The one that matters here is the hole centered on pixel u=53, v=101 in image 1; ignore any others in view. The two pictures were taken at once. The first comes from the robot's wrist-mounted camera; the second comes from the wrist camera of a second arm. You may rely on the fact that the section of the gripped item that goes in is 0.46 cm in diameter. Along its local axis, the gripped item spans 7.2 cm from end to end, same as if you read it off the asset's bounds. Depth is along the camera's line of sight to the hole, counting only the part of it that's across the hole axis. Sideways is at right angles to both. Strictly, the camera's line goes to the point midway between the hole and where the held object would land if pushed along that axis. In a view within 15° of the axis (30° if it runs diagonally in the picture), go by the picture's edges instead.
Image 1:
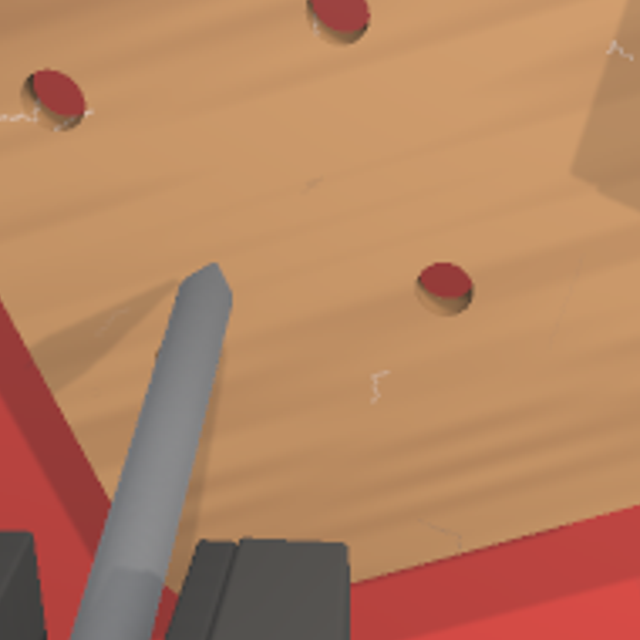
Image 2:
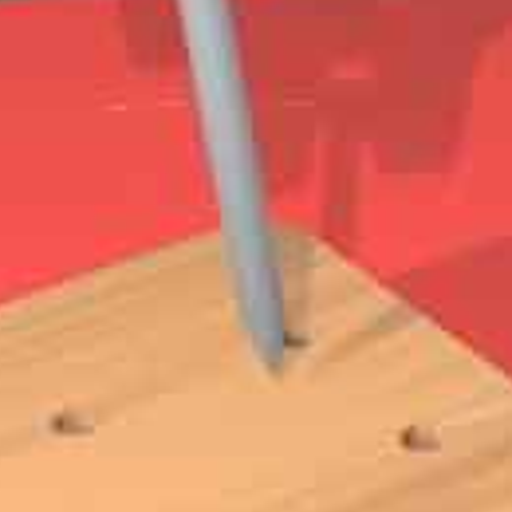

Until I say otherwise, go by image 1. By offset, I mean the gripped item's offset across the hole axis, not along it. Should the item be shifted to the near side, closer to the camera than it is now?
Yes
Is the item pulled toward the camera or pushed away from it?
pushed
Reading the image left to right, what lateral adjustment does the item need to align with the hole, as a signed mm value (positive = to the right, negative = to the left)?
-17.9 mm
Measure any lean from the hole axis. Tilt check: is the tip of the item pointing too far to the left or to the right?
left
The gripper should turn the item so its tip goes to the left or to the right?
So the tip goes to the right.
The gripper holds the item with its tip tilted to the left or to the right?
The tip is tilted to the left.
